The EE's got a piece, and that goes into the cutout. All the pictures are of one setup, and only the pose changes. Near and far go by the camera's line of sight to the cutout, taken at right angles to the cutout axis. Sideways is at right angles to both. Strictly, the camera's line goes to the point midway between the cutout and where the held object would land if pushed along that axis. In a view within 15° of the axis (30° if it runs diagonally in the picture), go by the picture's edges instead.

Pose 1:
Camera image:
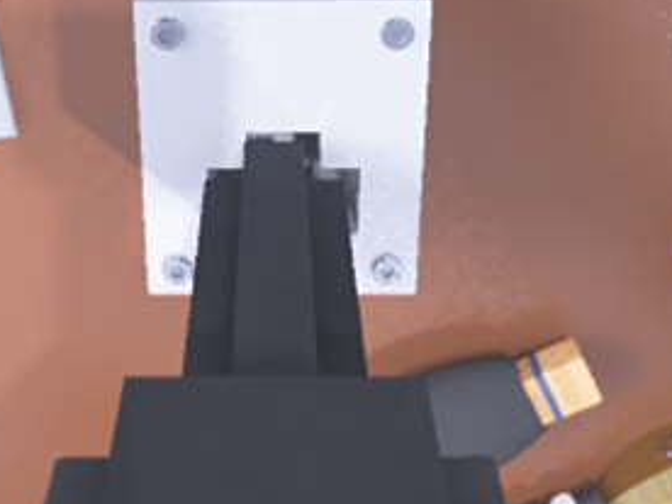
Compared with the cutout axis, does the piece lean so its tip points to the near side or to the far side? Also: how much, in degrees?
0 deg
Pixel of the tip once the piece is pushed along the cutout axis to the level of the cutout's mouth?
(274, 194)

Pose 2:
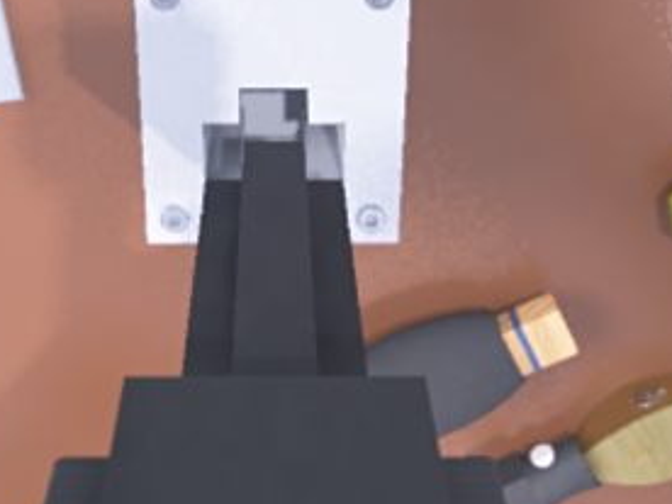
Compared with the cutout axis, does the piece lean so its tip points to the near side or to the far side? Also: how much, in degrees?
0 deg
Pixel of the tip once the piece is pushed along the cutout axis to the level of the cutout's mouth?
(274, 154)

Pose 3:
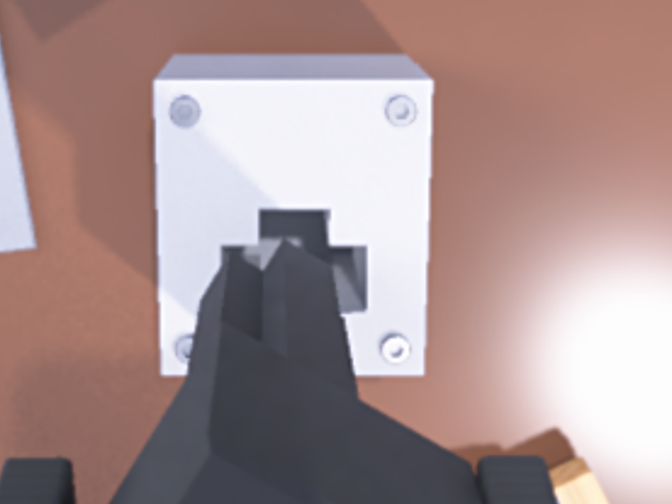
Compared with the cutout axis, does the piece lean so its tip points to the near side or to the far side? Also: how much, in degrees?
0 deg
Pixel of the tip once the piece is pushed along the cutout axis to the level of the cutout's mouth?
(272, 296)

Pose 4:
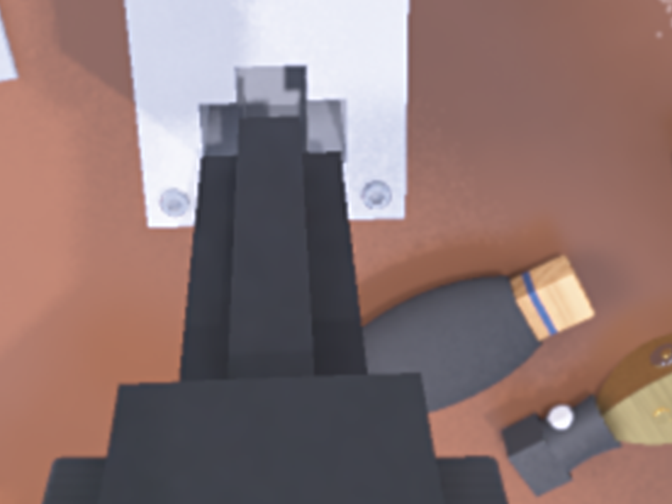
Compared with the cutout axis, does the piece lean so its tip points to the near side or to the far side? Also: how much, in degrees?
0 deg
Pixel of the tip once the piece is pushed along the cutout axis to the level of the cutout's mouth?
(271, 136)

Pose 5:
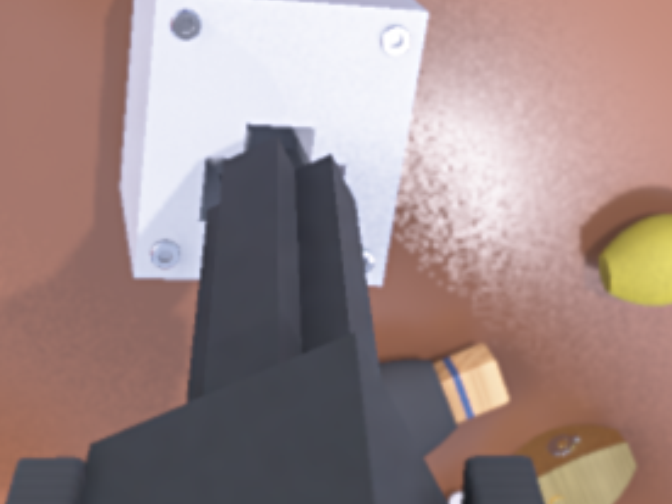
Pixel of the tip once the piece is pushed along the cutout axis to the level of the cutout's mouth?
(264, 168)

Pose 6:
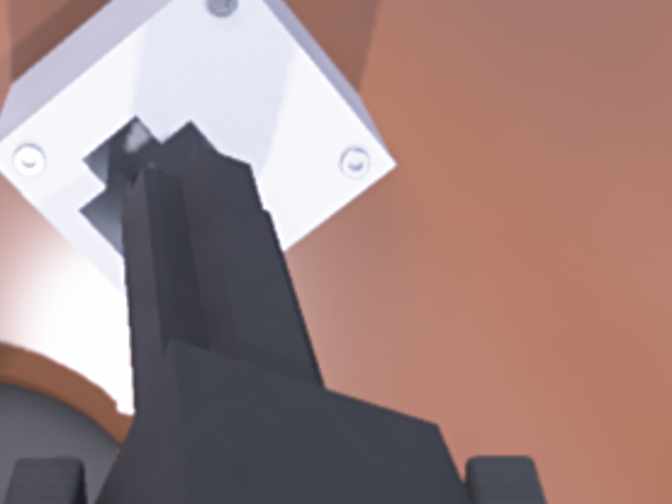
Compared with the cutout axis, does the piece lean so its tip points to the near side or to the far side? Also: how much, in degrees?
near side, 3 deg
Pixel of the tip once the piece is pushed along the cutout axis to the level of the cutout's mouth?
(194, 189)

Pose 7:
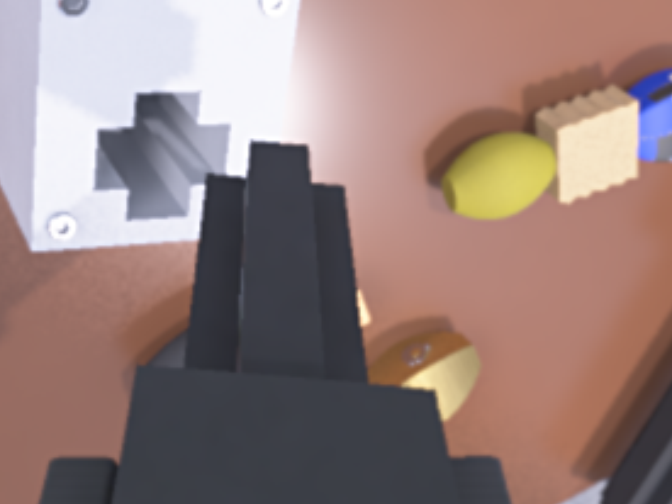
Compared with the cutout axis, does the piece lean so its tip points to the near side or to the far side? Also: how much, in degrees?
far side, 15 deg
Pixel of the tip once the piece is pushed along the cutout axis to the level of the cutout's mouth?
(211, 133)

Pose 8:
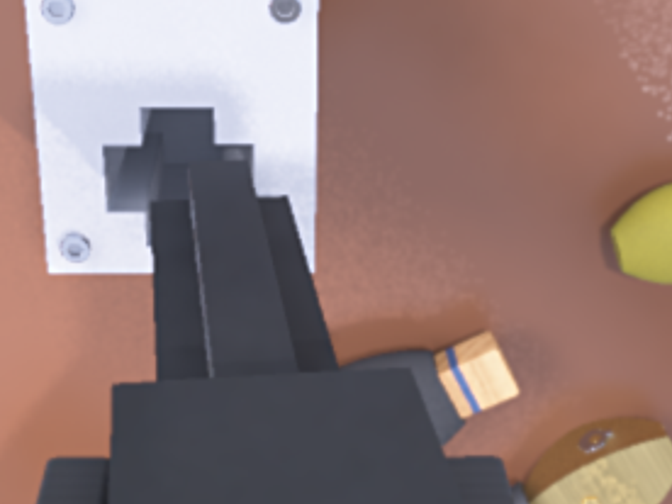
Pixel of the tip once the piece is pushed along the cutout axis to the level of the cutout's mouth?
(221, 206)
